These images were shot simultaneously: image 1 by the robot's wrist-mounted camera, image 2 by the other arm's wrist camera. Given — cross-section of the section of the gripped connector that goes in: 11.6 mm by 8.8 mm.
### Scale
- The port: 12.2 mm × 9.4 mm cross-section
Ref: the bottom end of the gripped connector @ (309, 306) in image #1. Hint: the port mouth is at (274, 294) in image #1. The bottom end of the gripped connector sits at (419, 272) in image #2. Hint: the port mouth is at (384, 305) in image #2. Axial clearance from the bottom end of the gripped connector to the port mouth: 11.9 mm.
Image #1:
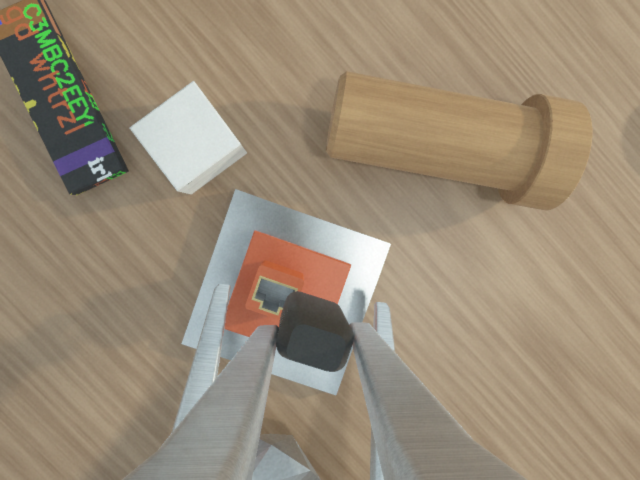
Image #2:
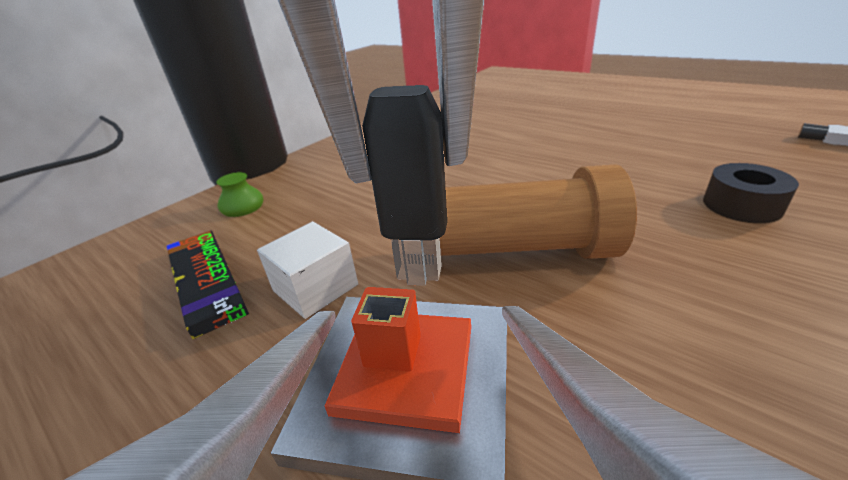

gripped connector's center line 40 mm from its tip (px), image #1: (314, 337)
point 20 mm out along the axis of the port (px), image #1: (271, 304)
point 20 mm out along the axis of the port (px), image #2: (374, 252)
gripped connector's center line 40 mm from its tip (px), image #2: (404, 134)
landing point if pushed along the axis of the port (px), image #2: (423, 303)
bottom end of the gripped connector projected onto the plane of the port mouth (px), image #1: (308, 300)
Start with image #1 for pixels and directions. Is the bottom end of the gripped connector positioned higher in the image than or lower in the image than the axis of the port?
lower
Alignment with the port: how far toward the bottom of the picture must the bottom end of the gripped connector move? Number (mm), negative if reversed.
-2
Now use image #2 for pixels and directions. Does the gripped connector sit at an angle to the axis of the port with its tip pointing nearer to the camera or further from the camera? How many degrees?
0 degrees
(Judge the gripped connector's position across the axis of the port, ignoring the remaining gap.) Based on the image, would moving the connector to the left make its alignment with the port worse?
No
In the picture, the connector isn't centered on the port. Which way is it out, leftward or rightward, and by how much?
Rightward, 11 mm
